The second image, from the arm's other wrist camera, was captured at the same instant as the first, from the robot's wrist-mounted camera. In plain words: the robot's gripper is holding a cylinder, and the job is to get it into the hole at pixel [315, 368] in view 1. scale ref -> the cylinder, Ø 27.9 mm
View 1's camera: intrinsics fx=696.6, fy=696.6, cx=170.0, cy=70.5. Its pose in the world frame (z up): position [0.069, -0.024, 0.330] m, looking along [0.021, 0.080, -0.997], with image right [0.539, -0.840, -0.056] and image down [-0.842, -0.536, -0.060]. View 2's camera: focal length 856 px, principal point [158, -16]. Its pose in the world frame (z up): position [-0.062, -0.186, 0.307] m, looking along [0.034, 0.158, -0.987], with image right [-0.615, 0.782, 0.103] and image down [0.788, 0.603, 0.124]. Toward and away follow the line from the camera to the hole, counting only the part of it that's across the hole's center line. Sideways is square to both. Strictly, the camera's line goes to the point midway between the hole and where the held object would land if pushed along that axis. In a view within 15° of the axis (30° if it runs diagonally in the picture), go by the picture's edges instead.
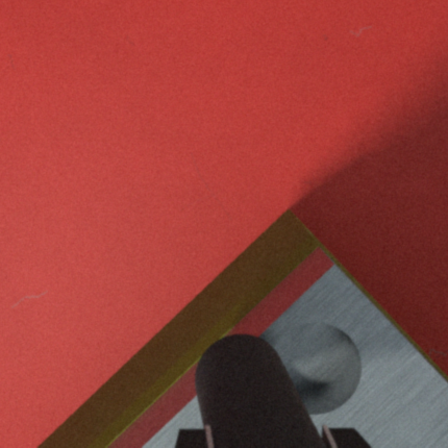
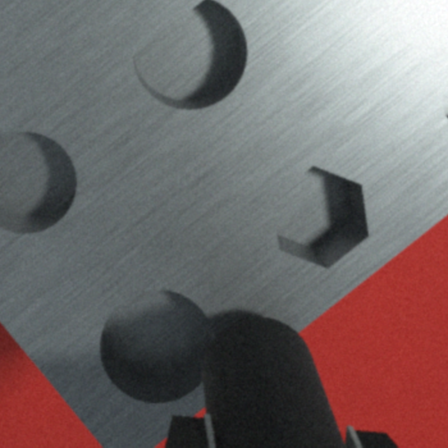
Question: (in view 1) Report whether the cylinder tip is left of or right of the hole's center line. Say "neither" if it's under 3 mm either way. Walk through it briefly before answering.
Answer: Leading end at [239, 378], hole at [315, 368]
Gap along the axis ≈ 7.9 mm
Pushed straight in, it lands at [236, 367]
Its miss has a component of 72.4 px left
Scale that way ≈ 3.16 px/mm
Offset = 72.4 / 3.16 = 22.9 mm
So: Left
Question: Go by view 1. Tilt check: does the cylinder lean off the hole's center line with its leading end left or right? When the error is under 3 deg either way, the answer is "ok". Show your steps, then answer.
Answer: Leading end at [239, 378]
30 mm back along its center line: [258, 432]
If it were straight, that would be at [254, 432]
The difference has a component of 4.0 px right
At about 3.83 px/mm, that's 4.0 / 3.83 = 1.0 mm
Its rear end leans asin(1.0 / 30) = 2° that way, so its leading end points left
So: ok
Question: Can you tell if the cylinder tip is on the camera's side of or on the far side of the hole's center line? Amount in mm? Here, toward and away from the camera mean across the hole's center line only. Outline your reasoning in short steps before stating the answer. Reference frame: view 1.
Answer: View 1: leading end at [239, 378], hole at [315, 368]
View 2: leading end at [258, 372], hole at [157, 346]
Let g be the gap along the axis, d the offset away from view 1's camera, and s the offset to the right in view 1
s ≈ -22.9 mm
In view 1 it looks -7.1 mm out along the axis: 0.46 g + 0.88 d + 0.09 s = -7.1
In view 2 it looks 7.4 mm out along the axis: 0.42 g - 0.89 d + 0.2 s = 7.4
Solving: g = 7.8 mm, d = -9.8 mm
So: Camera's side, 9.8 mm
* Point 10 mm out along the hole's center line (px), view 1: [323, 383]
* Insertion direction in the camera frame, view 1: [-0.03, -0.03, 1.00]
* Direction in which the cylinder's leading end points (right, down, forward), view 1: [-0.07, -0.03, 1.00]
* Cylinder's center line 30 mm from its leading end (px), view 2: [273, 439]
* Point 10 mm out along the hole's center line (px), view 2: [158, 365]
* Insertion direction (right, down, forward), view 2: [-0.03, -0.03, 1.00]
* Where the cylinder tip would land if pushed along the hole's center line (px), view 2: [253, 357]
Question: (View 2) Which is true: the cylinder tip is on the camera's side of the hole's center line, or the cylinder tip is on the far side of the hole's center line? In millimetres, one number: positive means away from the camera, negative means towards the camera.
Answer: 7.5
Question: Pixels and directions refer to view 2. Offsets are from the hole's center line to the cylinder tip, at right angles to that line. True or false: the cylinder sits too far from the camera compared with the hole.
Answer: True
